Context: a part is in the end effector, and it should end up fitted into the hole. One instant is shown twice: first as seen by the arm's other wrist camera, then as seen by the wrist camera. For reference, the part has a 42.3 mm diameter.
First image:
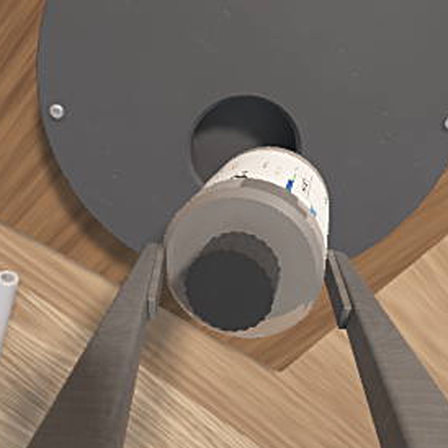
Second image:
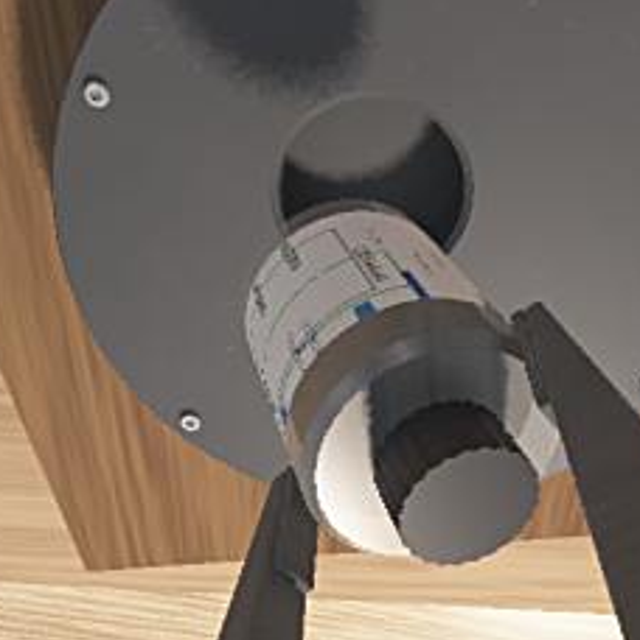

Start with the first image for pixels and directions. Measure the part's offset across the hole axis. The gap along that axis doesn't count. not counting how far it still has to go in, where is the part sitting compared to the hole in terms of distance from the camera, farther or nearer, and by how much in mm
farther, 2 mm

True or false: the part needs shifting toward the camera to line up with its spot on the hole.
True

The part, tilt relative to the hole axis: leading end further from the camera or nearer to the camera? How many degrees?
further, 13.1°

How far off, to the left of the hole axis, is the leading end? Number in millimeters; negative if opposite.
-8
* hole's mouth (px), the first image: [243, 153]
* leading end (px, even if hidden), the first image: [268, 204]
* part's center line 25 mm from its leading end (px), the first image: [258, 227]
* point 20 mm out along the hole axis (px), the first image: [245, 172]
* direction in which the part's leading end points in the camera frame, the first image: [0.23, -0.37, 0.90]
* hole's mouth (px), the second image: [371, 196]
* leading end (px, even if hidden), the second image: [340, 295]
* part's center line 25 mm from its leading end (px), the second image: [376, 353]
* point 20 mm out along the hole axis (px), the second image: [371, 227]
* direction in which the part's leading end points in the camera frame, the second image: [-0.28, -0.53, 0.80]
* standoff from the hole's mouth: 45 mm
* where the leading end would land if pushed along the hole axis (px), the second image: [346, 213]
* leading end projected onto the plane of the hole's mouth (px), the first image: [260, 155]

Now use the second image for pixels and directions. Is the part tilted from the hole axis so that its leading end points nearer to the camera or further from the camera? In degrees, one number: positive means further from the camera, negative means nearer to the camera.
1.4

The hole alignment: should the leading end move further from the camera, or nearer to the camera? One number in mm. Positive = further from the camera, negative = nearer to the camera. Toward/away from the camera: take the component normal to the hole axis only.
-5

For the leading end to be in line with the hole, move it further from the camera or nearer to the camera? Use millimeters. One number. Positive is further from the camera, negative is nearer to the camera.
-5
